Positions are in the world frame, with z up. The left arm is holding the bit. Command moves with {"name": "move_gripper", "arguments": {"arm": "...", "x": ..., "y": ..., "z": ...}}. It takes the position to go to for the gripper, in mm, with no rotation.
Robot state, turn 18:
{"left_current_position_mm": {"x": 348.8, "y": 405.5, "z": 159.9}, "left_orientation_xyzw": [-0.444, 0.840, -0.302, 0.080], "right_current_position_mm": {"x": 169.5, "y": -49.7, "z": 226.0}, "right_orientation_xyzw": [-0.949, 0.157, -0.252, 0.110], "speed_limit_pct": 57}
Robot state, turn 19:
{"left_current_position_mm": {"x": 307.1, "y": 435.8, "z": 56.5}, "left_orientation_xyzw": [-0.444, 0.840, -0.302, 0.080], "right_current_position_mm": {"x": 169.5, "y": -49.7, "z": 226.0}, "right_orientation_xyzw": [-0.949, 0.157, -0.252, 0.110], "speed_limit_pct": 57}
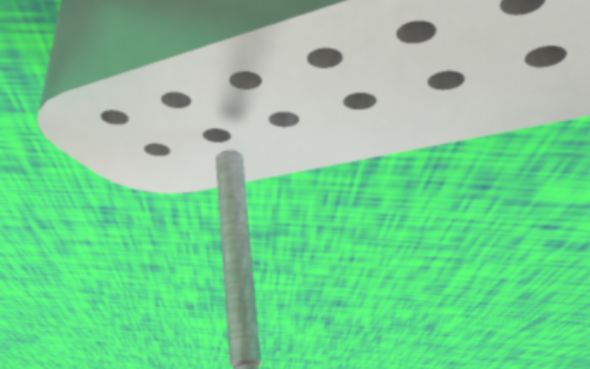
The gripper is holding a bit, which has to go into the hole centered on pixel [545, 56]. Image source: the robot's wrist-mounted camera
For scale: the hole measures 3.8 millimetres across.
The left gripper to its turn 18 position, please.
{"name": "move_gripper", "arguments": {"arm": "left", "x": 348.8, "y": 405.5, "z": 159.9}}
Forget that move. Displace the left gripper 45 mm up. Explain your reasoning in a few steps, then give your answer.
Now at {"x": 307.1, "y": 435.8, "z": 56.5}
Move by {"x": 0.0, "y": 0.0, "z": 45.0}
x: 307.1 + 0.0 = 307.1
y: 435.8 + 0.0 = 435.8
z: 56.5 + 45.0 = 101.5
=> {"name": "move_gripper", "arguments": {"arm": "left", "x": 307.1, "y": 435.8, "z": 101.5}}
